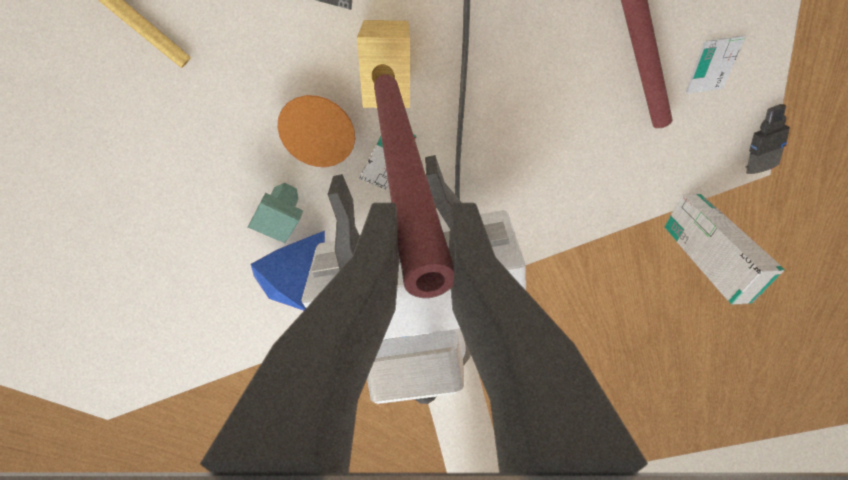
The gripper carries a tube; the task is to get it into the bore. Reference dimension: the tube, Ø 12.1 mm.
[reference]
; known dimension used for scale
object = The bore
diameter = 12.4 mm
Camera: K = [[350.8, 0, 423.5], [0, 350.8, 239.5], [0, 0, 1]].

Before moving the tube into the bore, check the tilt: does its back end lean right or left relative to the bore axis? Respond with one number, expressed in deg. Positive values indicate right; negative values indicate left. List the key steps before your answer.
Leading end at (386, 87)
50 mm back along its center line: (396, 131)
If it were straight, that would be at (382, 132)
The difference has a component of 13.9 px right
At about 2.61 px/mm, that's 13.9 / 2.61 = 5.3 mm
Its back end leans asin(5.3 / 50) = 6° that way, so its leading end points left
=> 6
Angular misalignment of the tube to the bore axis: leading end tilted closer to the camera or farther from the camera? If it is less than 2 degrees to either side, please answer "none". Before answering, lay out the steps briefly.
Leading end at (386, 87)
50 mm back along its center line: (396, 131)
If it were straight, that would be at (382, 132)
The difference has a component of 2.6 px closer to the camera
At about 2.45 px/mm, that's 2.6 / 2.45 = 1.1 mm
Its back end leans asin(1.1 / 50) = 1° that way, so its leading end points farther from the camera
=> none
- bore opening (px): (383, 76)
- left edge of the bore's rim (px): (371, 74)
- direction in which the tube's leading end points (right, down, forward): [-0.16, -0.66, 0.74]
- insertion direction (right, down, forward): [-0.05, -0.67, 0.74]
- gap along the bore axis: 16.2 mm
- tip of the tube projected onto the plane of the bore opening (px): (387, 76)
